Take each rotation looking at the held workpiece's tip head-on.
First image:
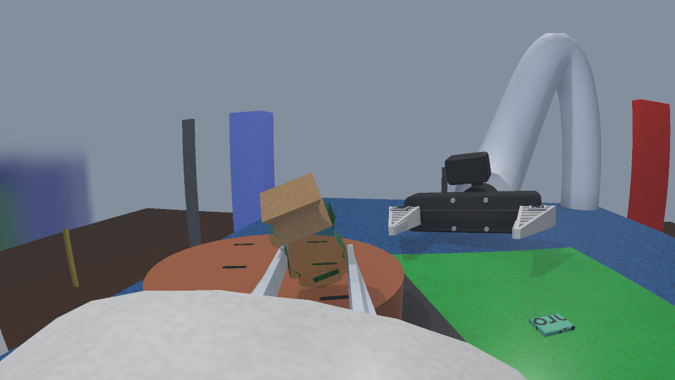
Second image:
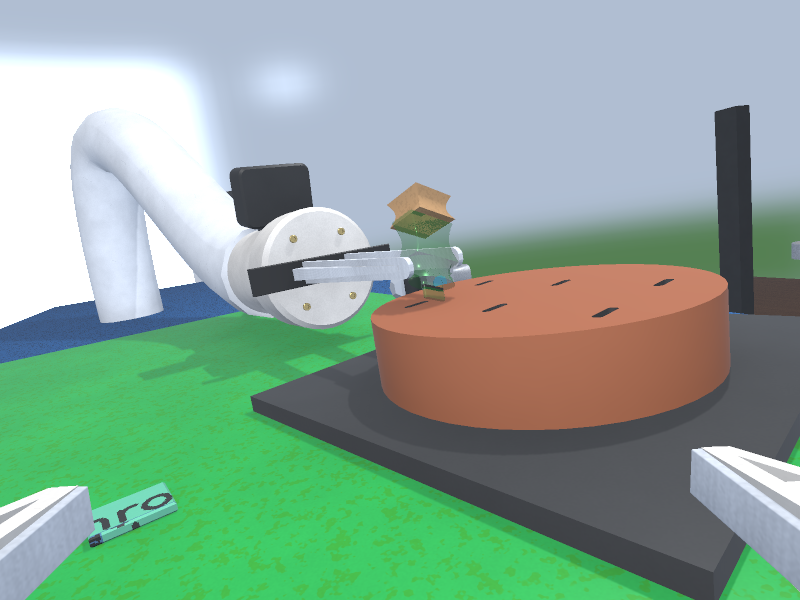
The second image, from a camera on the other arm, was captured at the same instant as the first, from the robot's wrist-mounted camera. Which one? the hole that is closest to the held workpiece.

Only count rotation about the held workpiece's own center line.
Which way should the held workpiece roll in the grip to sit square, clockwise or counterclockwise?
Counterclockwise
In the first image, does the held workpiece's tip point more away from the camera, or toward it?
Away
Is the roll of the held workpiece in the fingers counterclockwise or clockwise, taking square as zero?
Clockwise
